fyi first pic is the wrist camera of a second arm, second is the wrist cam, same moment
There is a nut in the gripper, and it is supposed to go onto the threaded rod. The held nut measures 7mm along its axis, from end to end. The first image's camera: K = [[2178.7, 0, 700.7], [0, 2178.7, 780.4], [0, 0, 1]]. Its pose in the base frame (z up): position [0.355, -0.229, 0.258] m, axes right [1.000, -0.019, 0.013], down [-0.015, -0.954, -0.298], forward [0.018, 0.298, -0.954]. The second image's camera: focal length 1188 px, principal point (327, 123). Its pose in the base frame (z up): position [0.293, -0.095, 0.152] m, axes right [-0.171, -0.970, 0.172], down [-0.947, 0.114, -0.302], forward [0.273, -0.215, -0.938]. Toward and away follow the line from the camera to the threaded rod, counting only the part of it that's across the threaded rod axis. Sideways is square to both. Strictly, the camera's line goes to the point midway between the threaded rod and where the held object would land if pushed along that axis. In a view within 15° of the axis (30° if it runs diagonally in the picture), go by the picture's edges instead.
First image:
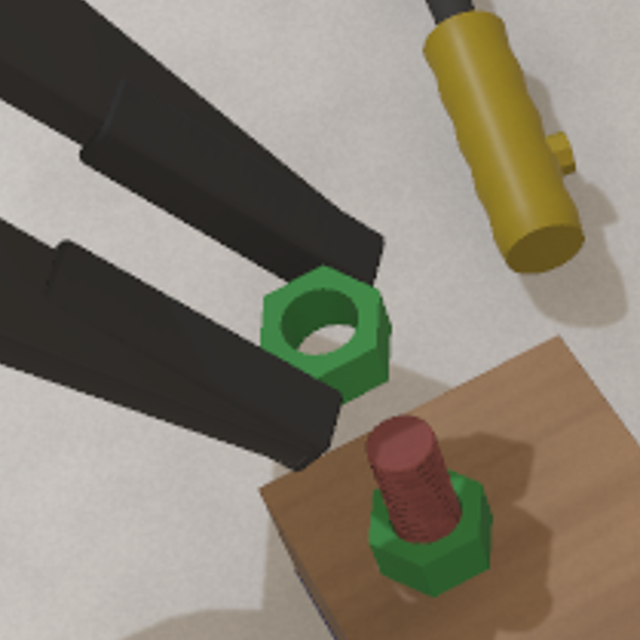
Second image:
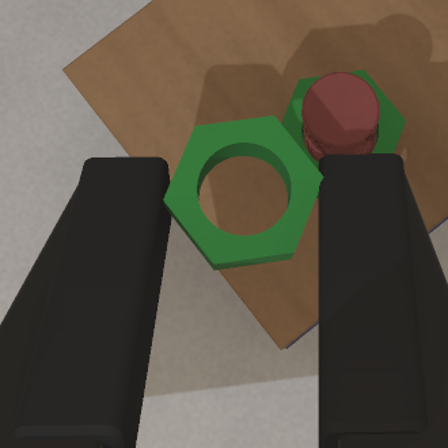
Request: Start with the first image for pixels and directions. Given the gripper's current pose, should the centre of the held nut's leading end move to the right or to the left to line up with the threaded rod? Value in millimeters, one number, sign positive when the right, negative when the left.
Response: 3.5
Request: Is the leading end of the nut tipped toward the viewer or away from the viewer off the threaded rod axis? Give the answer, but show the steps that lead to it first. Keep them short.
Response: If it were straight, the nut would be seen about 42° from end-on
It's seen about 37° from end-on
Its tail end leans 42 - 37 = 5° toward the viewer, so its leading end points away from the viewer
Answer: Away
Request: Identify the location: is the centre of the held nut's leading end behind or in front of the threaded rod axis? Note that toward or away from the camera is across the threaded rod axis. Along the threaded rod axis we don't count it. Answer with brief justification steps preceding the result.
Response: Leading end at (333, 357), threaded rod at (399, 441)
Gap along the axis ≈ 2.0 mm
Pushed straight on, it lands at (338, 369)
Its miss has a component of 89.0 px away from the viewer
Scale that way ≈ 6.96 px/mm
Offset = 89.0 / 6.96 = 12.8 mm
Answer: Behind
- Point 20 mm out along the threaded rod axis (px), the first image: (355, 320)
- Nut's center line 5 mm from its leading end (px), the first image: (323, 331)
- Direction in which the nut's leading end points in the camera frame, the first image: [0.07, 0.40, 0.91]
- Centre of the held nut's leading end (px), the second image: (243, 199)
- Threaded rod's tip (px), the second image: (340, 108)
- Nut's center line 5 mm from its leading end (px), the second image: (244, 191)
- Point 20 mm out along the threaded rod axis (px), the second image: (342, 66)
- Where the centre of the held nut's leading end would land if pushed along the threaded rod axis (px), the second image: (245, 201)
